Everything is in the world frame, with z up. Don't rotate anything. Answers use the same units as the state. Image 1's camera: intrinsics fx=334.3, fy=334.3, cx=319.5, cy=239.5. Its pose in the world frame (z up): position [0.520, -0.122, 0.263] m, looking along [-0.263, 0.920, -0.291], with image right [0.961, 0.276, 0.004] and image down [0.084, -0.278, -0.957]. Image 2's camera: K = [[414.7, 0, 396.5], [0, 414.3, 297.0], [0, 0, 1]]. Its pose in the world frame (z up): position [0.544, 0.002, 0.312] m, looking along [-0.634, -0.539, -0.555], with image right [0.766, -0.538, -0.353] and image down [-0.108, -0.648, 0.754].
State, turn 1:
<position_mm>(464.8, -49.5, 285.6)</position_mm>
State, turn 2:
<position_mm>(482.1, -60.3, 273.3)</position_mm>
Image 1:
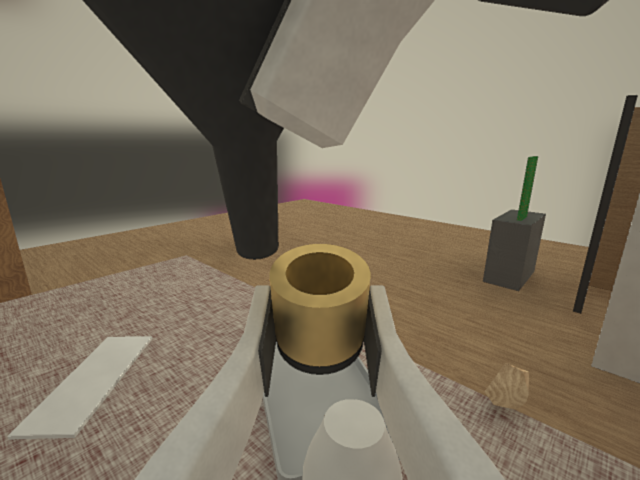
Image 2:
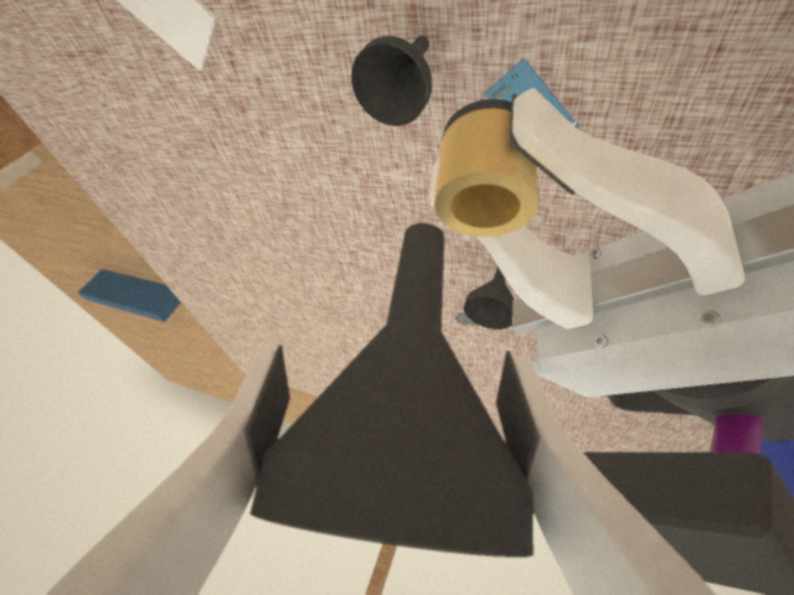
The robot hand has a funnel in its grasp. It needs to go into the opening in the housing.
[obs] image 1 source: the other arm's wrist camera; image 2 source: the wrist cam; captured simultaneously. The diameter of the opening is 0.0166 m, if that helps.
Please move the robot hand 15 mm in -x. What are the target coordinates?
(467.1, -60.3, 273.3)
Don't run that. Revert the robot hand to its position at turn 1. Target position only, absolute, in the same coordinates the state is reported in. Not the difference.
(464.8, -49.5, 285.6)
